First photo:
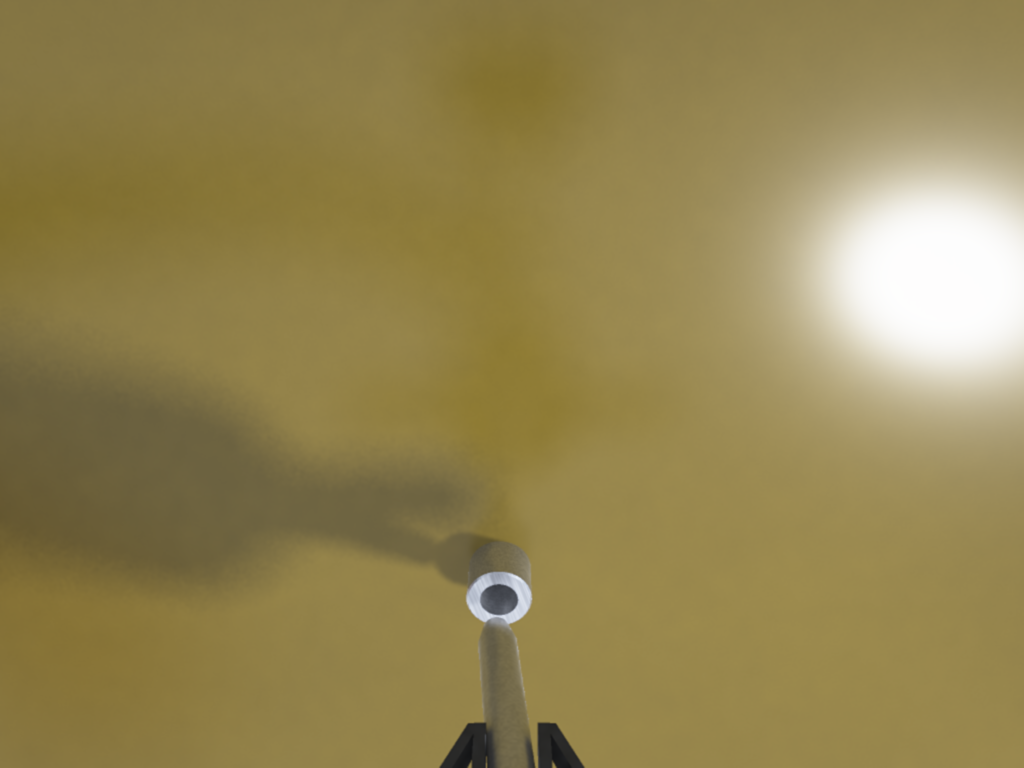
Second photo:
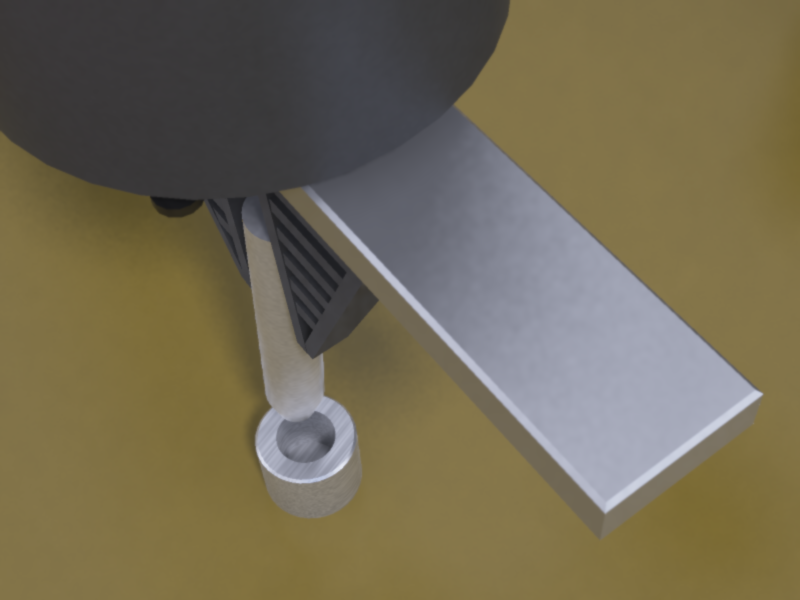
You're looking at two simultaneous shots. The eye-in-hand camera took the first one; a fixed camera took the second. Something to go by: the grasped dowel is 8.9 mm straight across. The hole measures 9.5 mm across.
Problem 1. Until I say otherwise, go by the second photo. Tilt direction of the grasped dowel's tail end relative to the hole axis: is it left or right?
right

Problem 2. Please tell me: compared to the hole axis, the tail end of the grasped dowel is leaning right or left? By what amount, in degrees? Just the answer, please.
right, 3°

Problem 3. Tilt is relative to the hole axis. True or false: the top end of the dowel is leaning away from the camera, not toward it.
False

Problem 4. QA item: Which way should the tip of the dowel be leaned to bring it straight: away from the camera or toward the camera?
The tip should be leaned 5° toward the camera.

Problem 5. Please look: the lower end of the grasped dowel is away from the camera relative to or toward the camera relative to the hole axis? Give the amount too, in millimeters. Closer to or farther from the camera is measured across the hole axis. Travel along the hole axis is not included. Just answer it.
away, 0.5 mm

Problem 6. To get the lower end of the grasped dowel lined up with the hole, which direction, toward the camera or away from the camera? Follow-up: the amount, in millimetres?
toward, 0.5 mm

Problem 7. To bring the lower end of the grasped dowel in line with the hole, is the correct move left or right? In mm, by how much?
right, 0.4 mm

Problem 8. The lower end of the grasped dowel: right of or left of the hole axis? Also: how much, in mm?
left, 0.4 mm
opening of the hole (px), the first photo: [499, 599]
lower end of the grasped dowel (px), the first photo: [495, 627]
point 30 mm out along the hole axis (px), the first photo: [496, 695]
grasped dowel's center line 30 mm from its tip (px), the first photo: [507, 732]
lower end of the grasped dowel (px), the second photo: [296, 404]
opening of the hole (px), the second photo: [305, 436]
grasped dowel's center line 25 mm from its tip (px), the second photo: [289, 325]
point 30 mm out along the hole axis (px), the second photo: [284, 334]
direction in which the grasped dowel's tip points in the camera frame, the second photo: [-0.03, 0.50, 0.86]
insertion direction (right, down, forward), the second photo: [0.04, 0.56, 0.83]
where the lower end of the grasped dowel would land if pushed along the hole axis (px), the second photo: [302, 434]
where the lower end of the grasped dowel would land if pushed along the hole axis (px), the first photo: [496, 600]
